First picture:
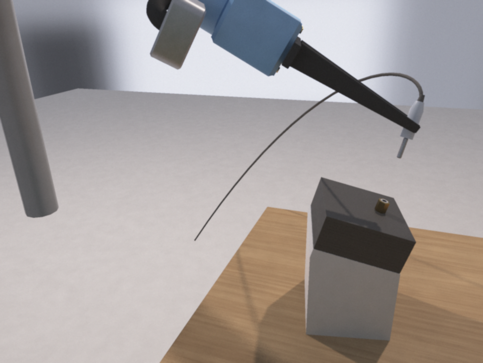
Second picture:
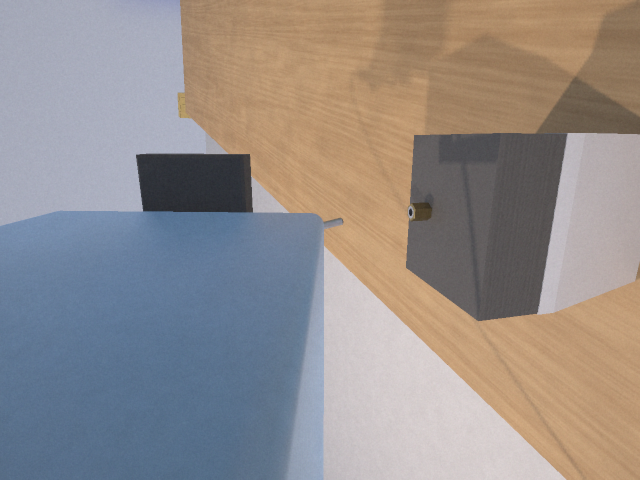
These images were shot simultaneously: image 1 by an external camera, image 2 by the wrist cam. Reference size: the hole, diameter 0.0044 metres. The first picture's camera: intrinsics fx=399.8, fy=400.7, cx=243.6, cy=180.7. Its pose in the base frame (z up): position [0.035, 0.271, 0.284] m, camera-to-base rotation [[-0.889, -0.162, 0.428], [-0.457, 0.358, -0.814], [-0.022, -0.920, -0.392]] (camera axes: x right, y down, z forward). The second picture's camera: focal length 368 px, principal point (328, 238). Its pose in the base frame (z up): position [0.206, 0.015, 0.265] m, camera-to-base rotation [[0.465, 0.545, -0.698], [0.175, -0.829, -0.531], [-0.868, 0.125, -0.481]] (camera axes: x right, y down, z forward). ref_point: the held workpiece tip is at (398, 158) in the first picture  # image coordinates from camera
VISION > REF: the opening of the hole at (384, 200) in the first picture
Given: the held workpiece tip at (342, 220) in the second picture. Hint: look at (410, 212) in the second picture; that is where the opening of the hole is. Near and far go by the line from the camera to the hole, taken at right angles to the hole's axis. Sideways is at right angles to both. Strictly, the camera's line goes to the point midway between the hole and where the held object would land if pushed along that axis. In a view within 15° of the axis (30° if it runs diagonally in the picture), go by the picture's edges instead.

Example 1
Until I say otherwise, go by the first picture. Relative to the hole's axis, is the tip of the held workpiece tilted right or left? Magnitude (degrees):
right, 3.4 degrees

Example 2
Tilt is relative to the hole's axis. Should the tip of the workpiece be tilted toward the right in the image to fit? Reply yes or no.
no

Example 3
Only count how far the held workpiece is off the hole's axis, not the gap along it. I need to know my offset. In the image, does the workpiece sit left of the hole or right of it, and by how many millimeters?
Left of it, 4.0 mm

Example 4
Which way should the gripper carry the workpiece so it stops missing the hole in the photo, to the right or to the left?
It should carry it to the right.

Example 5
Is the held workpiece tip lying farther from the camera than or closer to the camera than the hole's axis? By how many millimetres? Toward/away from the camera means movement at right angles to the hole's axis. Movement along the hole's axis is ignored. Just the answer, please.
farther, 1.0 mm

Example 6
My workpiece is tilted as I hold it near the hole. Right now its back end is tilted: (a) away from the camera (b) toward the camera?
a

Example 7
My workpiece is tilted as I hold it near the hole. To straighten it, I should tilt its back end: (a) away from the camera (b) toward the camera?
b

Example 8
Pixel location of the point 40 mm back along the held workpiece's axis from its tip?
(415, 113)

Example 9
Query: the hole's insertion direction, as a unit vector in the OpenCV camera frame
[-0.25, 0.88, 0.41]

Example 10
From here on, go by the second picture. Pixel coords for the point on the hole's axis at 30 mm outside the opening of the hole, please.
(360, 214)

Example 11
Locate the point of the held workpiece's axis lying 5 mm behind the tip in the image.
(333, 223)

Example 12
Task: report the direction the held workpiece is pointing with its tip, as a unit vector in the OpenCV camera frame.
[0.95, -0.25, 0.17]

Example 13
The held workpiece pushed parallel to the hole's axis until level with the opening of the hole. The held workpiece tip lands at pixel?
(413, 217)

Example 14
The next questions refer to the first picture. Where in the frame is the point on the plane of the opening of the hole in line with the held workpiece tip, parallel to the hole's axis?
(380, 198)

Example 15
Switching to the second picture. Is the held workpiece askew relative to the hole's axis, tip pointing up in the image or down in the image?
up

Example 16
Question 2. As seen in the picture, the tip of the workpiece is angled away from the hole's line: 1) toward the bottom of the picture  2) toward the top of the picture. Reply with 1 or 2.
2
